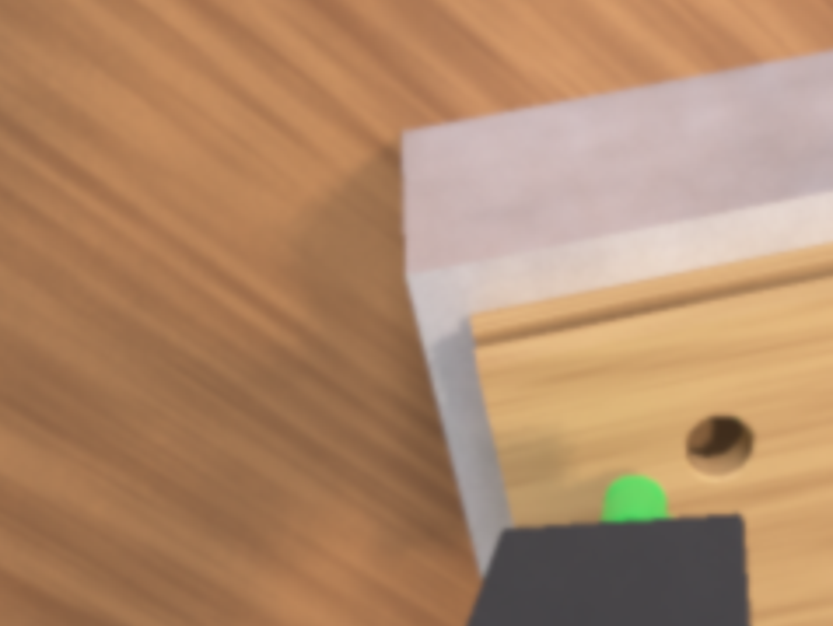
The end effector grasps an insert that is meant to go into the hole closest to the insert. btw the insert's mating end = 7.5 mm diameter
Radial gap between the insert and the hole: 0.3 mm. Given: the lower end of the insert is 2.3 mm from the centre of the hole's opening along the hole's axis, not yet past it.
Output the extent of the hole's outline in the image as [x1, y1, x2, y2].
[686, 417, 753, 478]
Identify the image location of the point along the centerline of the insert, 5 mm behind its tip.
(634, 515)
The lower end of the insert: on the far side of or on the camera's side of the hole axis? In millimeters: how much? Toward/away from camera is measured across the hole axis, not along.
far side, 1.4 mm
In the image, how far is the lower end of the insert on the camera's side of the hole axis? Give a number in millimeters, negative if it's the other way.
-1.4
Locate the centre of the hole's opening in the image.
(719, 448)
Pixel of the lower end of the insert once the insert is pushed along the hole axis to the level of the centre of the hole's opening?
(633, 491)
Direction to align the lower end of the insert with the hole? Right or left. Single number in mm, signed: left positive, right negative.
-11.5
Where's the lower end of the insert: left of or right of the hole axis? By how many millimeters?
left, 11.5 mm
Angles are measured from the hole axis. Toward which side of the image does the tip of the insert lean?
Right
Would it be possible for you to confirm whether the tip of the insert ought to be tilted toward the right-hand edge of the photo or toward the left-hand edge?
It ought to be tilted toward the left-hand edge.
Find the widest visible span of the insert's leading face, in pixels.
51 px
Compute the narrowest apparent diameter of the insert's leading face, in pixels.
47 px
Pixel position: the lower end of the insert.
(635, 500)
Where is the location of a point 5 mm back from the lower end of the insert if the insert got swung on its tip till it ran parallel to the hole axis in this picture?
(642, 520)
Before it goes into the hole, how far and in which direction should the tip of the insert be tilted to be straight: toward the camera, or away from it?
9.8° toward the camera
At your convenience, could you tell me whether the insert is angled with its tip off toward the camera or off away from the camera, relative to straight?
Away
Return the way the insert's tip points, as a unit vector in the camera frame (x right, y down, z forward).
[0.01, -0.37, 0.93]
